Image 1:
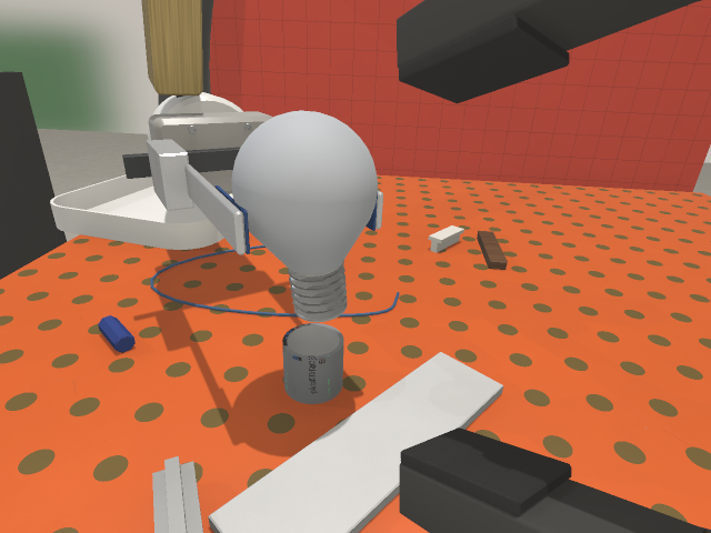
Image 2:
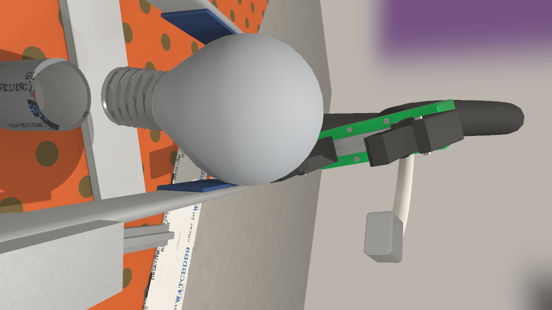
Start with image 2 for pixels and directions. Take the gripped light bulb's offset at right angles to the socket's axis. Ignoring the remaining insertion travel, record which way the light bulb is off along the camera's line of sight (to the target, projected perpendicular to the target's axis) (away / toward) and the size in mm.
Away, 7.8 mm
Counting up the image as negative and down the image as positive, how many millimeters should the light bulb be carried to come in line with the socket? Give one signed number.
-1.1 mm
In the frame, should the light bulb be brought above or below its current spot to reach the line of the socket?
Above
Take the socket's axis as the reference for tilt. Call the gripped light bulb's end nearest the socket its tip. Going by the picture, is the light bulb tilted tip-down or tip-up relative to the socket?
tip-up
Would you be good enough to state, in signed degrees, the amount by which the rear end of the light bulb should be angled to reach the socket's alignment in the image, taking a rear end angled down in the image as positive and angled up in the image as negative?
-7°
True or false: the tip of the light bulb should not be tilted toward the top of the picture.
True
